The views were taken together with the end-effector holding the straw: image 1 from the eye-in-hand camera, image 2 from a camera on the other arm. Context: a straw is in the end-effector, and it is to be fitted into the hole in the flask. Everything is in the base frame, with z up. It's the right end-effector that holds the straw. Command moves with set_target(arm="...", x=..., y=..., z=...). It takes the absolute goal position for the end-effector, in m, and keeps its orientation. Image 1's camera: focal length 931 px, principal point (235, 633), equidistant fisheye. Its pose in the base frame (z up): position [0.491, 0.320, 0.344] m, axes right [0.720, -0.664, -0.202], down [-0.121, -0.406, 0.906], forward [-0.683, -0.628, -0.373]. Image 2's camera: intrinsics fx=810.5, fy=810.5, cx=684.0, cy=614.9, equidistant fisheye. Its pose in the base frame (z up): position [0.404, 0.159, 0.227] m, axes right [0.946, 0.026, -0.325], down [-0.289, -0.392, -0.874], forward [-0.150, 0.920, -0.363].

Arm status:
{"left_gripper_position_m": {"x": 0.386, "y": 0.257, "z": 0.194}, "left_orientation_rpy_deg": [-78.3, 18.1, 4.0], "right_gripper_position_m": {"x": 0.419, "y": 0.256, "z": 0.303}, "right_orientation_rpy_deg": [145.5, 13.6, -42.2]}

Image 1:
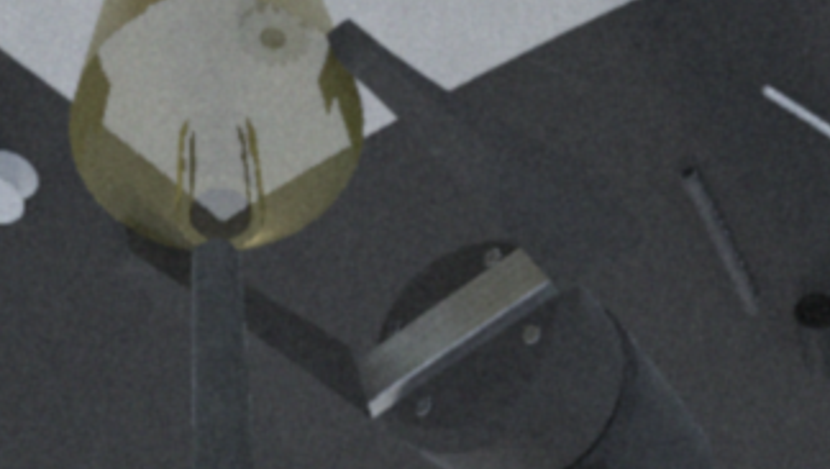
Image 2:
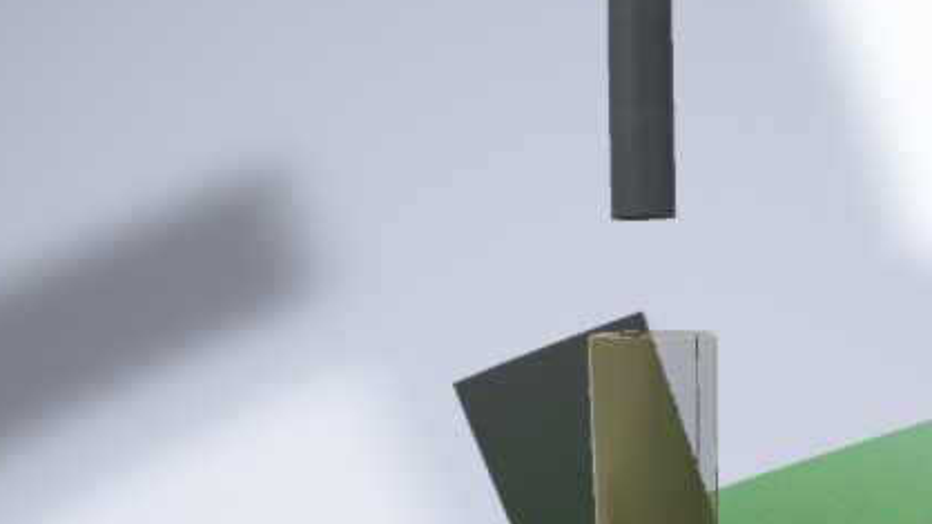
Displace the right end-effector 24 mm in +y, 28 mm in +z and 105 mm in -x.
set_target(arm="right", x=0.314, y=0.280, z=0.331)
